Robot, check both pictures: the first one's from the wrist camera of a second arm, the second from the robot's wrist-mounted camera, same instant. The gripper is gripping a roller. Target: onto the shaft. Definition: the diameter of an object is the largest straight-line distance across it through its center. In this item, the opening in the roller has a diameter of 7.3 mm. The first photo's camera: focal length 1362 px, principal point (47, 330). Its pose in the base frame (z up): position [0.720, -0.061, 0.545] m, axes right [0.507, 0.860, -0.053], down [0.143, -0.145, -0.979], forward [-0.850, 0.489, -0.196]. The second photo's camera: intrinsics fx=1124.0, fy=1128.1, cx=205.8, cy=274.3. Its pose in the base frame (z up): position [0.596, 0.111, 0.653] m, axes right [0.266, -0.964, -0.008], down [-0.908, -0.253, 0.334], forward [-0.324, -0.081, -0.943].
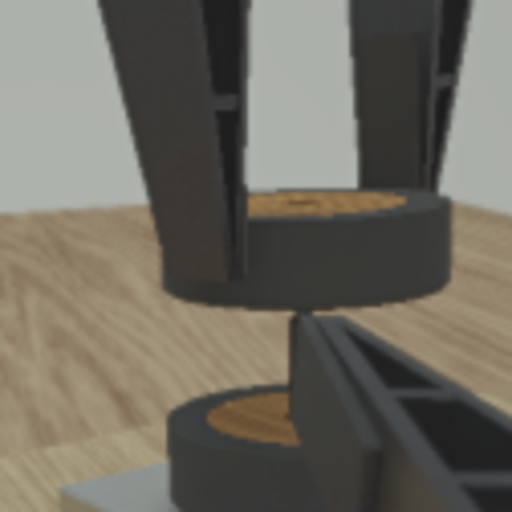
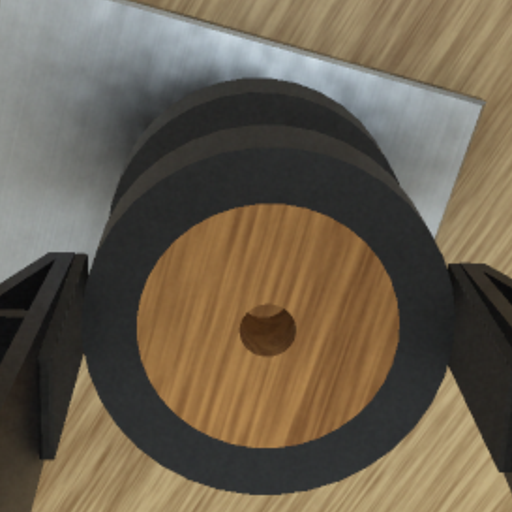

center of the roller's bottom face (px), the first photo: (303, 285)
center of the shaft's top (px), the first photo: (304, 312)
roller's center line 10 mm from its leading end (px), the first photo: (302, 226)
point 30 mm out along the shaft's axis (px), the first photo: (301, 133)
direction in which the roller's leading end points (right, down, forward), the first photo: [0.05, 0.98, 0.20]
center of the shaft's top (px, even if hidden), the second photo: (262, 281)
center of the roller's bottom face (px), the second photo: (263, 293)
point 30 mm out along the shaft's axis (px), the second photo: (272, 367)
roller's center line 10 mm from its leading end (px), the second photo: (266, 319)
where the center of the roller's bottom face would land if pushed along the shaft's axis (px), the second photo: (262, 281)
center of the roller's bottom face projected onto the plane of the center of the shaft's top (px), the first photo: (304, 312)
